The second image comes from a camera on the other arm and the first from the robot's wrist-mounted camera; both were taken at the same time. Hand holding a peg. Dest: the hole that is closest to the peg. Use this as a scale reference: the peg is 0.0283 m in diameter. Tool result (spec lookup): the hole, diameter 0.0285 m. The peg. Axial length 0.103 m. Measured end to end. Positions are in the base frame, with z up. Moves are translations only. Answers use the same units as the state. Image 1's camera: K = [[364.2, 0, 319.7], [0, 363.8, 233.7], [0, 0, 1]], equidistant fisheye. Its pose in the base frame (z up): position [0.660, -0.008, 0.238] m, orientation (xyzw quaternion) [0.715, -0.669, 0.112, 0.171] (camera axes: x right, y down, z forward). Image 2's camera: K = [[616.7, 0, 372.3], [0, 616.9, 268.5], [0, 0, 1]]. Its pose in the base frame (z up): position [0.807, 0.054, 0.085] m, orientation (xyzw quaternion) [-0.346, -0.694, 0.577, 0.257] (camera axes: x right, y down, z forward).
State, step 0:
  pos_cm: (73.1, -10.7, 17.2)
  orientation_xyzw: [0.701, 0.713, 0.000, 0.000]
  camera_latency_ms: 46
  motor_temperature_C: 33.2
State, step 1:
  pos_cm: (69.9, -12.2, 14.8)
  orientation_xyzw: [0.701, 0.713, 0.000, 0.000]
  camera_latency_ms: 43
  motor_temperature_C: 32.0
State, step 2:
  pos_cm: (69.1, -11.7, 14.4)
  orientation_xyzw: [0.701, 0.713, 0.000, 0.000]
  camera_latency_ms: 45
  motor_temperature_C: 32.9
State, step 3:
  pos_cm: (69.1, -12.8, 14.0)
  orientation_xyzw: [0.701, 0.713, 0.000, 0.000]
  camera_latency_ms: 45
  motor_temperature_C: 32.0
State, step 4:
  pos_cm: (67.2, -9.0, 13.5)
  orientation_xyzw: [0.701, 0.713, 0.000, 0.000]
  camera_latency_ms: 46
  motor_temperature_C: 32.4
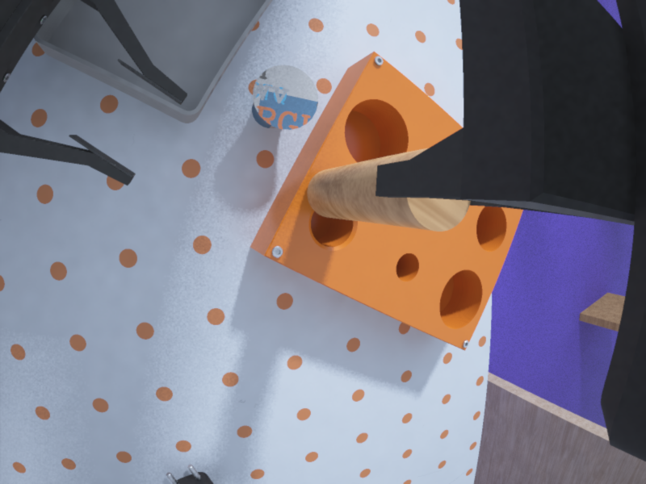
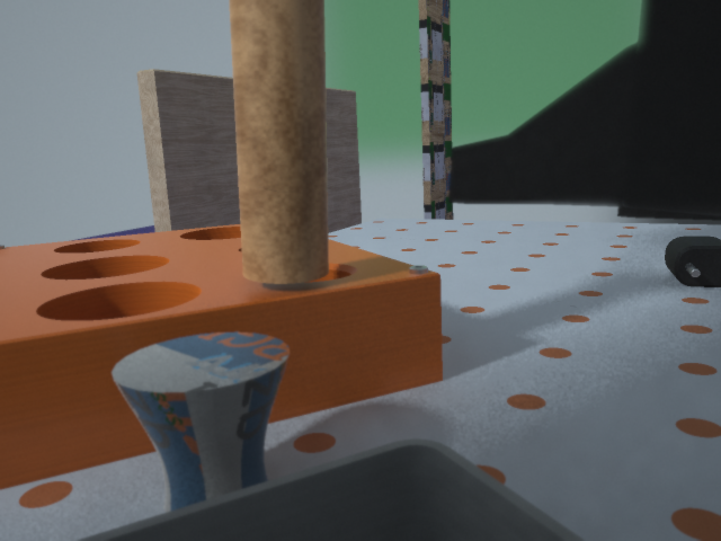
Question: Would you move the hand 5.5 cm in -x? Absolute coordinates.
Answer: (61.7, -9.0, 13.5)
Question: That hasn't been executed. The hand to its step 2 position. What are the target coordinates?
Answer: (69.1, -11.7, 14.4)
